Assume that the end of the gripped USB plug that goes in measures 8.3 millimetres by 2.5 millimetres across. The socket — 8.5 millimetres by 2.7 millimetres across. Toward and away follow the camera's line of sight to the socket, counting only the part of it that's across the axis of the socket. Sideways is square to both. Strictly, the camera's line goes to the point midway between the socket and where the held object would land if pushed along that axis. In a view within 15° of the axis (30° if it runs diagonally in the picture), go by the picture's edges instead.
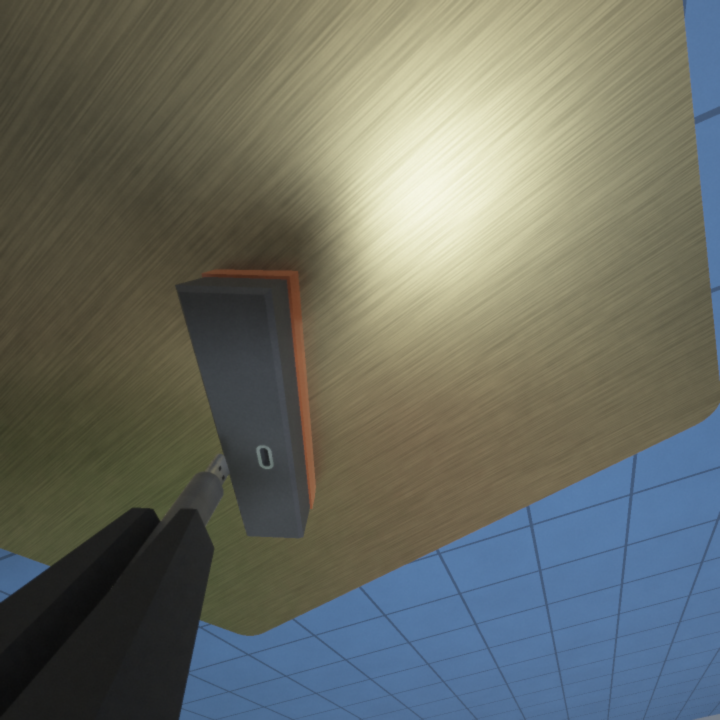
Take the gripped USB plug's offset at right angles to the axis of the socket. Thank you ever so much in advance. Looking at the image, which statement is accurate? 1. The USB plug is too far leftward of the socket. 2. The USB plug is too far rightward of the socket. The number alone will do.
1
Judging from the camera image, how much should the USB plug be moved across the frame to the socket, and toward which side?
10 mm toward the right
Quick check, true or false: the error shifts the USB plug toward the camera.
True
